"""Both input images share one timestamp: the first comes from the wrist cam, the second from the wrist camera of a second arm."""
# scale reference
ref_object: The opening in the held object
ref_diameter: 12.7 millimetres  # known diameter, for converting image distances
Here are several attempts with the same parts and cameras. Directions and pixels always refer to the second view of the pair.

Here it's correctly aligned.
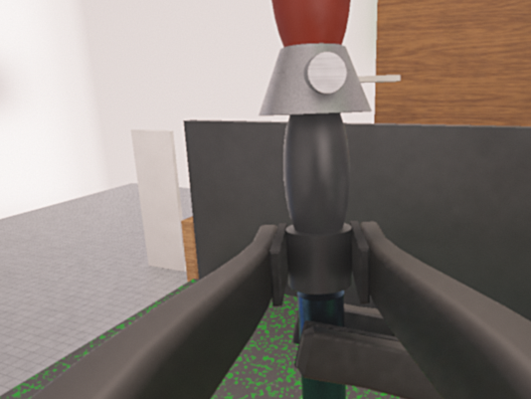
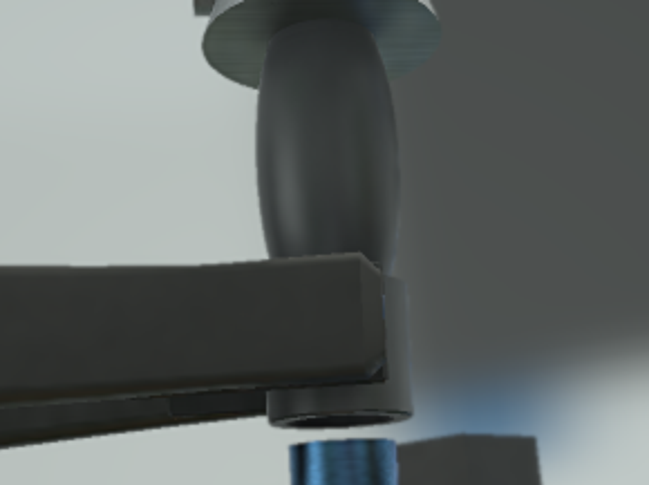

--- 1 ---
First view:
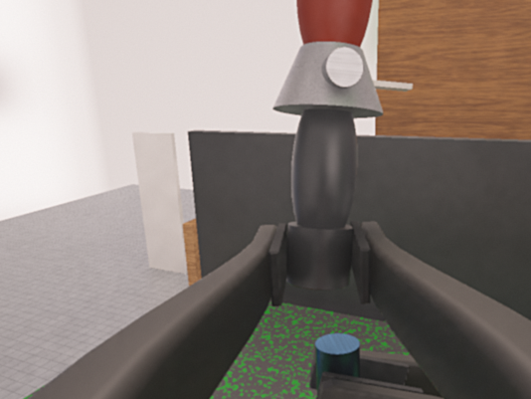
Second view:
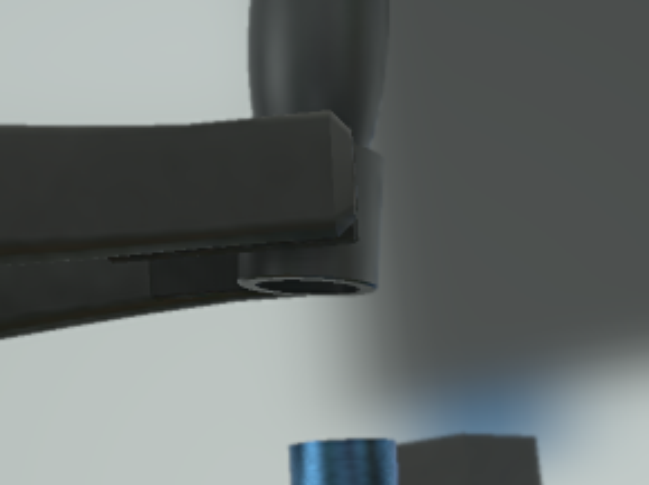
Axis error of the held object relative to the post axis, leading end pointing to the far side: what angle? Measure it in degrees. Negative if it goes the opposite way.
+6
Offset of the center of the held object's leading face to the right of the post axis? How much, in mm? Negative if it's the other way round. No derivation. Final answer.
-3
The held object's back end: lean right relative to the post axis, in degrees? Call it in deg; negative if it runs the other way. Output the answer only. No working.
+5
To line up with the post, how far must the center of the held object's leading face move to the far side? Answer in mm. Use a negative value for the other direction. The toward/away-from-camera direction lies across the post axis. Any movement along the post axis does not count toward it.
-5
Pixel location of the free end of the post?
x=341, y=443
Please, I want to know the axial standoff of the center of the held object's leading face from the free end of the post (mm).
20

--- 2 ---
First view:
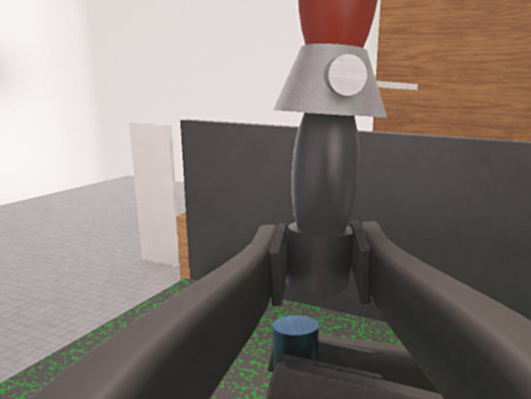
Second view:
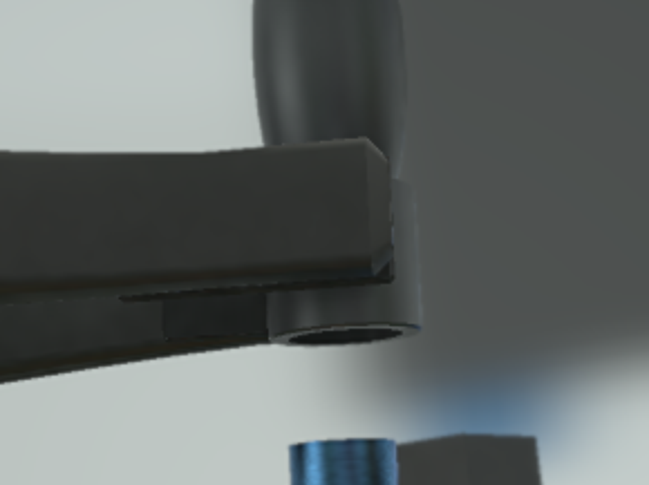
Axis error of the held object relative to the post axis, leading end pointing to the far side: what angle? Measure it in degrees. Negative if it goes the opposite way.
+3
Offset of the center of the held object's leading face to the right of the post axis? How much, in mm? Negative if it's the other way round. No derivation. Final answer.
+1
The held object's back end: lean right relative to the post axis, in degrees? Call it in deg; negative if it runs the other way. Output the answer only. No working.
-1
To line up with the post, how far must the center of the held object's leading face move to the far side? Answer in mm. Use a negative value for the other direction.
+6
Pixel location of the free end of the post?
x=341, y=443
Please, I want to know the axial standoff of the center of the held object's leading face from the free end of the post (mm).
11

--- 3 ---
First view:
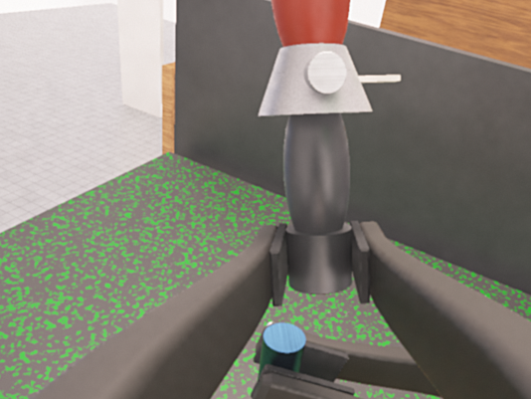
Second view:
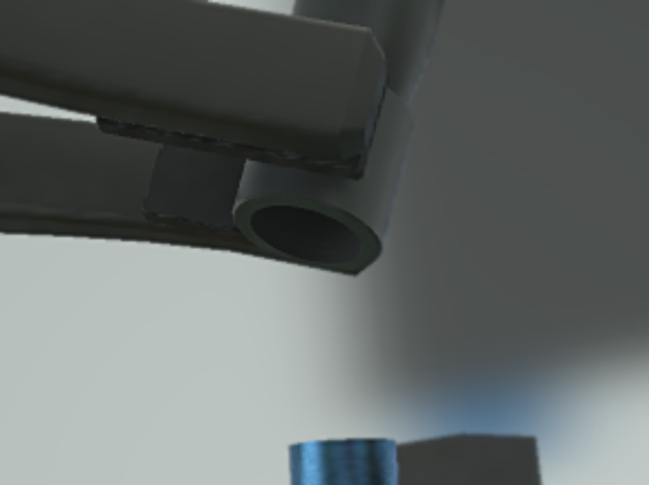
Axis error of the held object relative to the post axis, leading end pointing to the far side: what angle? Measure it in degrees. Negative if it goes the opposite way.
-10
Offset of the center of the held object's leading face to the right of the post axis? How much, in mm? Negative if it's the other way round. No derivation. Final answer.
-3
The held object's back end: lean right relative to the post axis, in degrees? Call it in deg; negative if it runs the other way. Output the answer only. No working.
+17
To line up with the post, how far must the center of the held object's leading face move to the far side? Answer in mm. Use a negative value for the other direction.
+7
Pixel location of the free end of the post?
x=341, y=443
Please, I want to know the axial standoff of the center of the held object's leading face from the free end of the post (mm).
22

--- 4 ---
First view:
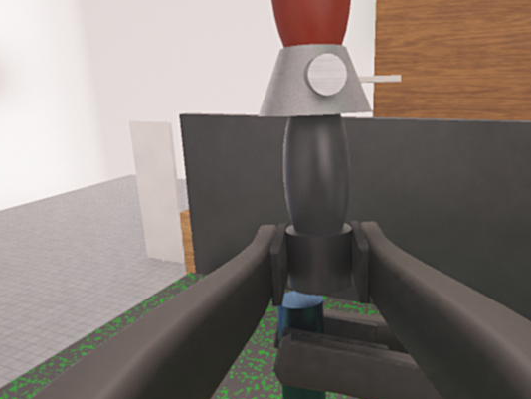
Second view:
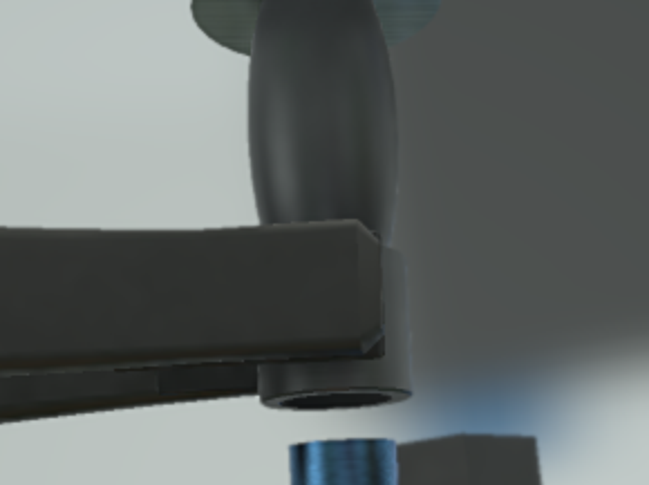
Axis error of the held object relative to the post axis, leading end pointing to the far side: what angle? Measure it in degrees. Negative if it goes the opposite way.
0
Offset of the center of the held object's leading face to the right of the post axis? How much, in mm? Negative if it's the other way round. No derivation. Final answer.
0
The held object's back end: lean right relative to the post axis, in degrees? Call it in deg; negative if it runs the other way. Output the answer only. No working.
0
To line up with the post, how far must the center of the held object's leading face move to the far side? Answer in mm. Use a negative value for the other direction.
+6
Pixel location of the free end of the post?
x=341, y=443
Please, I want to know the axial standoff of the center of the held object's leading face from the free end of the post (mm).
4
